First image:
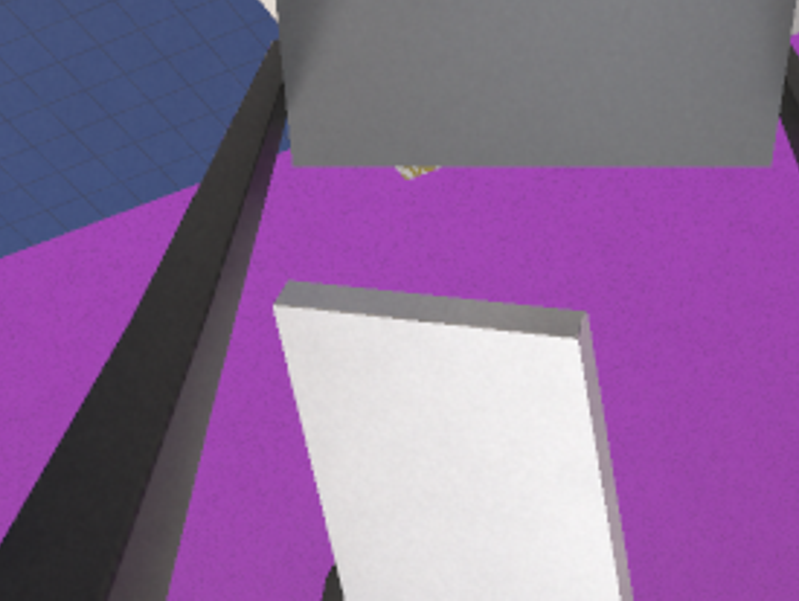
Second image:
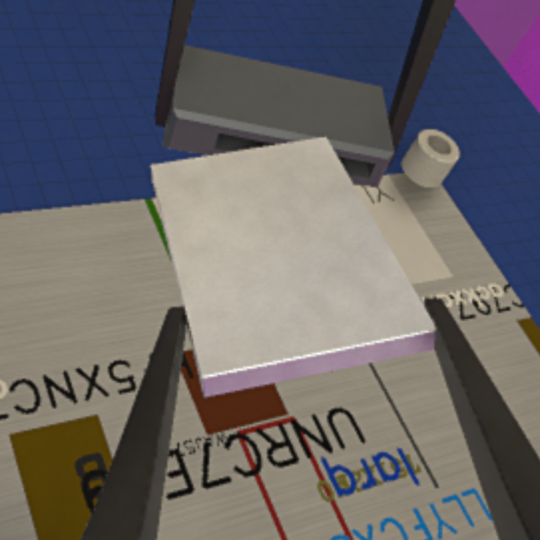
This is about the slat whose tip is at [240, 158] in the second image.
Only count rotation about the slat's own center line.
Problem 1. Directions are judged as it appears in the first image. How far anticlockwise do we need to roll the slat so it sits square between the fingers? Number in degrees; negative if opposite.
1

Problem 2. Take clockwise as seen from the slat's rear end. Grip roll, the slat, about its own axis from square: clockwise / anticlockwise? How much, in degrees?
1° anticlockwise
